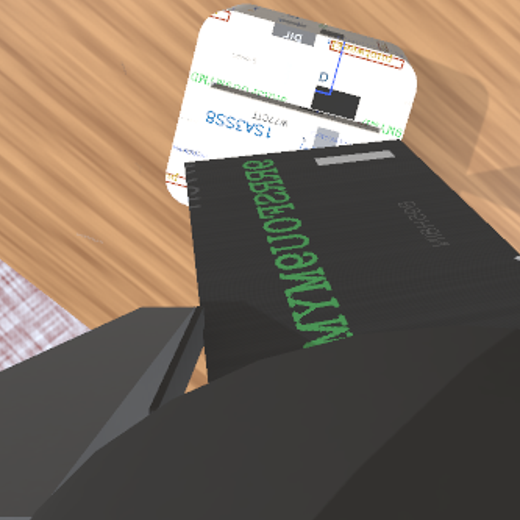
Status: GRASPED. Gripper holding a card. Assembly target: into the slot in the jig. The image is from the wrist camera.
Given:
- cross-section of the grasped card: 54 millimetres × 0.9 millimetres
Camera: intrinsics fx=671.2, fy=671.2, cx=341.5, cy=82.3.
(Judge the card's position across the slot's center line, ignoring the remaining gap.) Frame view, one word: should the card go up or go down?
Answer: up

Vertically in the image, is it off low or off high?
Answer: Low

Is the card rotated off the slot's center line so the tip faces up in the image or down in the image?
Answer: up

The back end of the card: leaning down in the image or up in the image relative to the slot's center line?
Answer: down

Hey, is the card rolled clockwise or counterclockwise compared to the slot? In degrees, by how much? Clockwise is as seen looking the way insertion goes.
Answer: counterclockwise, 17°

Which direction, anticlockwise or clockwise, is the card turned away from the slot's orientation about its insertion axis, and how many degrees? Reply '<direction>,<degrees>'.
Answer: anticlockwise,17

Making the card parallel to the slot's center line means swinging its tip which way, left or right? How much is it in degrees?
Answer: right, 16°

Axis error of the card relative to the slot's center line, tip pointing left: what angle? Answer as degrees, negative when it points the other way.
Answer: 16

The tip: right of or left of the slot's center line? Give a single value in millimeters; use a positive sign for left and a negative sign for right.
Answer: -4.1
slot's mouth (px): (295, 107)
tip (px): (296, 151)
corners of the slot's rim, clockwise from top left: (213, 82), (378, 127), (376, 132), (212, 87)
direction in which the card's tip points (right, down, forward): [-0.26, -0.25, 0.93]

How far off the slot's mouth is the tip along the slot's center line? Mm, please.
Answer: Unclear when looking along the axis: roughly 27 to 50 mm. A side view would help.
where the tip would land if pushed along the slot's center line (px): (308, 112)
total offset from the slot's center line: 4.3 mm
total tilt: 17°
